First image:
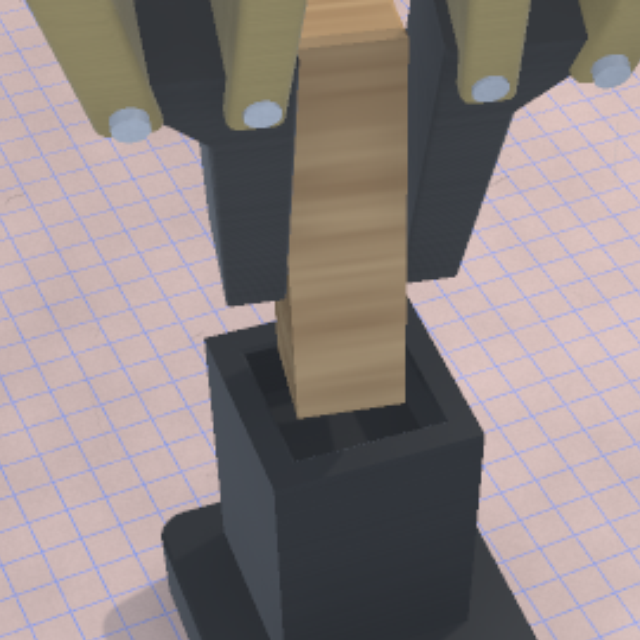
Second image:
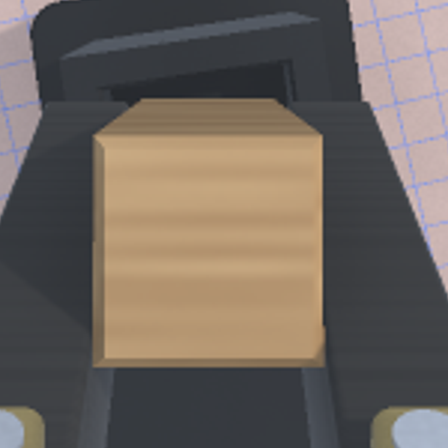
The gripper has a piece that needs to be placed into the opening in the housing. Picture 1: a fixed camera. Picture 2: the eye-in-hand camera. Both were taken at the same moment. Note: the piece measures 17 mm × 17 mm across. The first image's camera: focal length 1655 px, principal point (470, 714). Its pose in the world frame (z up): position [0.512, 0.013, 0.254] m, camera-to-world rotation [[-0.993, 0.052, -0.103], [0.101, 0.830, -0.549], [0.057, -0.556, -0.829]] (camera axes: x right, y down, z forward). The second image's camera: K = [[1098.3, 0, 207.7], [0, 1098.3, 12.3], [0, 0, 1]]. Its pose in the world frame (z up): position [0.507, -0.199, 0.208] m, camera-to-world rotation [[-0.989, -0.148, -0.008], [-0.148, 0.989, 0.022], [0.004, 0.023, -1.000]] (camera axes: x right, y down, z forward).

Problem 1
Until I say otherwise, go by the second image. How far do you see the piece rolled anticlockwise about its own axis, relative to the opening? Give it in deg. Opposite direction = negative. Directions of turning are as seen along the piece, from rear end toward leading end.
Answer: -8
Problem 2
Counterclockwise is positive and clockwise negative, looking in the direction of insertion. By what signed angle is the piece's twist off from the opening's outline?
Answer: -8°
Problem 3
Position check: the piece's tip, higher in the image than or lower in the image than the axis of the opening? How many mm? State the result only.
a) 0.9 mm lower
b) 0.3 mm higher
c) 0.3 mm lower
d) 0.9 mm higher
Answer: d
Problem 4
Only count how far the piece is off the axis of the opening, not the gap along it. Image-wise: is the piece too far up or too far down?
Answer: Too far up
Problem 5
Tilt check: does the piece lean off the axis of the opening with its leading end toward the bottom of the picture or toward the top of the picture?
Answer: Down
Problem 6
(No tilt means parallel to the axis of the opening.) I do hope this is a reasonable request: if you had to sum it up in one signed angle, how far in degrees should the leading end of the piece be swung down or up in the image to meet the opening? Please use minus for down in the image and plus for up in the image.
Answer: +3°
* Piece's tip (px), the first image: (340, 378)
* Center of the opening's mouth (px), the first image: (342, 385)
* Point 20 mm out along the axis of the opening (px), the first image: (341, 288)
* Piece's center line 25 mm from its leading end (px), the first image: (336, 248)
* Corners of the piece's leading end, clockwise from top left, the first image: (284, 354), (377, 341), (398, 404), (302, 418)
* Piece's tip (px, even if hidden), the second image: (208, 163)
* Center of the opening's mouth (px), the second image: (208, 169)
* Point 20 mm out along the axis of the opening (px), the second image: (209, 199)
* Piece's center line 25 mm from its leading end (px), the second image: (208, 187)
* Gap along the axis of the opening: 0.6 mm
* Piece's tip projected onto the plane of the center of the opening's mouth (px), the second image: (208, 163)
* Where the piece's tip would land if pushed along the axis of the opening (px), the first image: (340, 381)
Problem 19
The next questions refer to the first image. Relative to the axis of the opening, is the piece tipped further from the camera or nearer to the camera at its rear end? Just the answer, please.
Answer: Further
